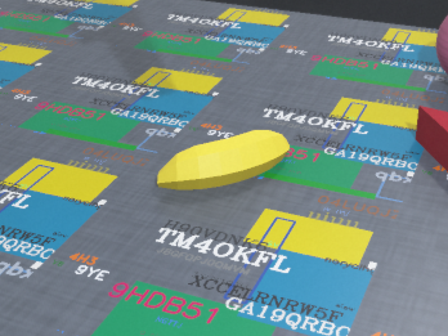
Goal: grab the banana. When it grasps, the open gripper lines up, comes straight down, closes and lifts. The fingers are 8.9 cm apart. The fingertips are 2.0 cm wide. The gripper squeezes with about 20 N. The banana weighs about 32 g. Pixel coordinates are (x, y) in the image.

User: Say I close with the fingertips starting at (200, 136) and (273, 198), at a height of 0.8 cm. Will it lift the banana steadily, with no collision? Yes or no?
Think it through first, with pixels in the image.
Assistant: Way in: clear.
The fingers overlap it by 1.6 cm from their tips.
Width at the pads: 2.7 cm
Once gripped, the pads press on it head-on.
Weight: about 32 g
Center of mass: (231, 159), 0.2 cm horizontally from the middle of where it's gripped
The pads can hold that.
Answer: Yes
